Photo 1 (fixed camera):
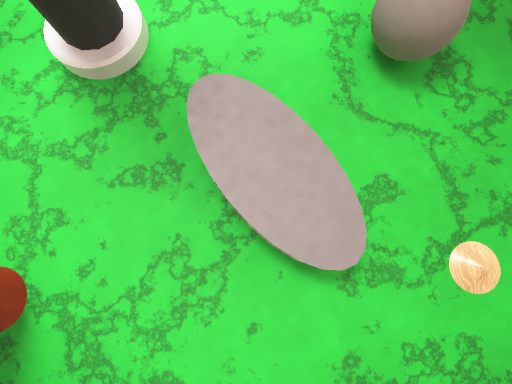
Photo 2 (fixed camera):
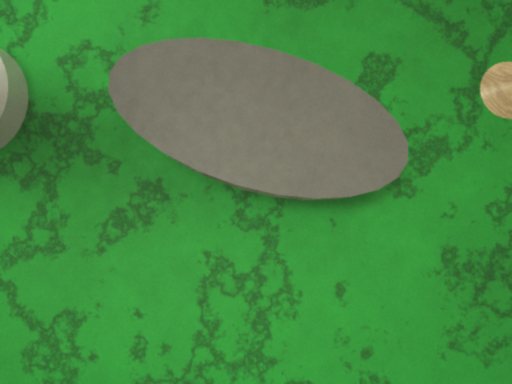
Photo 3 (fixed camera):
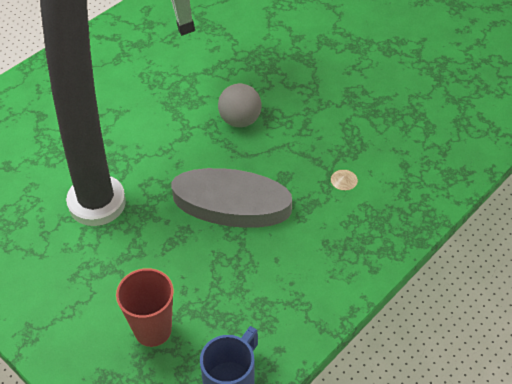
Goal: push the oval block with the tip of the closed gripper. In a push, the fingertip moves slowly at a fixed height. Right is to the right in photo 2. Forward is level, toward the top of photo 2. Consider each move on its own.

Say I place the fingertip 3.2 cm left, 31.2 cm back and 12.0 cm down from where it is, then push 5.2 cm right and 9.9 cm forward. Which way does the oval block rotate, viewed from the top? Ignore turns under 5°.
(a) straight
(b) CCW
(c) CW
c

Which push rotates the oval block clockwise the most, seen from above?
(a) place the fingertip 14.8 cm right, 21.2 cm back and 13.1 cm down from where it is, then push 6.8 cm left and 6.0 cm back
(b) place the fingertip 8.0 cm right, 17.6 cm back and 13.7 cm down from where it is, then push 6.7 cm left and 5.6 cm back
(a)

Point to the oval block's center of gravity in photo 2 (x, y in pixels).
(257, 124)

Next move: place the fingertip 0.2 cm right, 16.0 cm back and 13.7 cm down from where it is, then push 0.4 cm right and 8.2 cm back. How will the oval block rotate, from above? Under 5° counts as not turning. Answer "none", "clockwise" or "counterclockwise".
counterclockwise

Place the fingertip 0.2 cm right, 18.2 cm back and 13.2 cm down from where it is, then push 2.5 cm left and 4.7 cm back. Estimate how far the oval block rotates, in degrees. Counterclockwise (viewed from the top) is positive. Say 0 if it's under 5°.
20

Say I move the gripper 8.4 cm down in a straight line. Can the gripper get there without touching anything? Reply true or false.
true

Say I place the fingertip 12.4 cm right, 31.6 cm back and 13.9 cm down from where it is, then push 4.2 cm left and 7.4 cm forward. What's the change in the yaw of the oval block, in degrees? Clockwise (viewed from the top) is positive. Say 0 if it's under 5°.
-23

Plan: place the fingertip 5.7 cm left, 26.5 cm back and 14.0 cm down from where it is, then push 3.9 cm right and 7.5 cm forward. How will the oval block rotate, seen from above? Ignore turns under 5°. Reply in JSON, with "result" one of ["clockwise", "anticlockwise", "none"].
{"result": "clockwise"}

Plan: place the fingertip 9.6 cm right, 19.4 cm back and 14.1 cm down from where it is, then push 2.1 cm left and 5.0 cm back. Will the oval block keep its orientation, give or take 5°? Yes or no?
No

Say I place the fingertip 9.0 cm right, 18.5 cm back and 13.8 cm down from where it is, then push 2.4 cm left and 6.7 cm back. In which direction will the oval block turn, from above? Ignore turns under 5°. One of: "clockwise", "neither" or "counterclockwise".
clockwise
